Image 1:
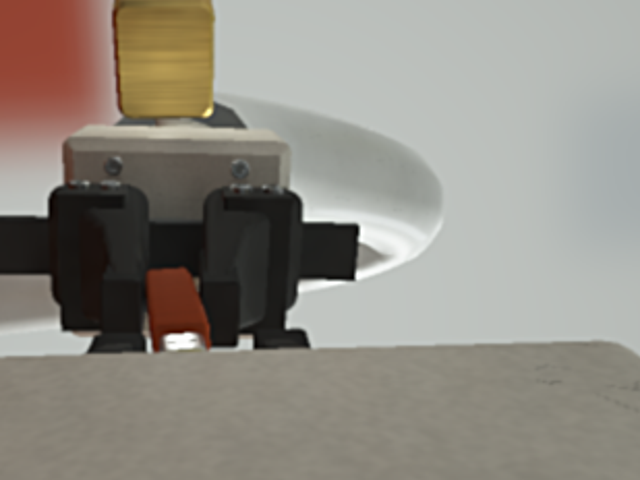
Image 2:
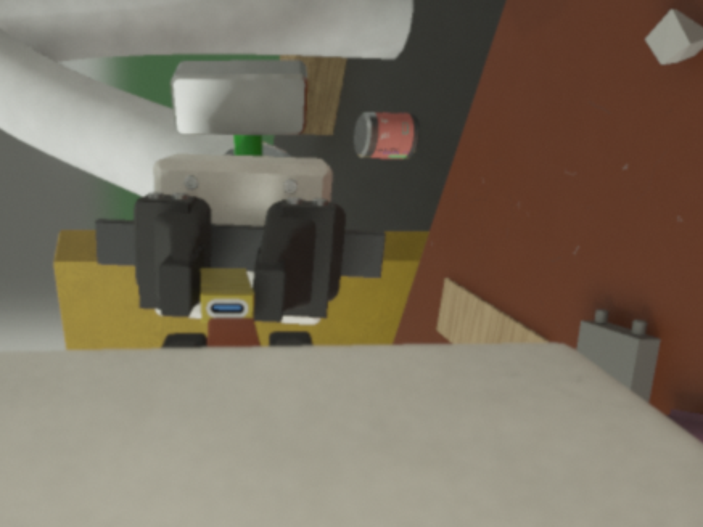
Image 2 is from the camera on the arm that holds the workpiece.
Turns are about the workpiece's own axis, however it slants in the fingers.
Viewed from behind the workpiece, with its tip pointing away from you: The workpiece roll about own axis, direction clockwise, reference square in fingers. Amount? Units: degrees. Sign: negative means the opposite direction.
+3.5
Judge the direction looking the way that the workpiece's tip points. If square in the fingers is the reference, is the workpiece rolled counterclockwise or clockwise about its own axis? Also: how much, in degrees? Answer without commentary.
Clockwise, 3.5°
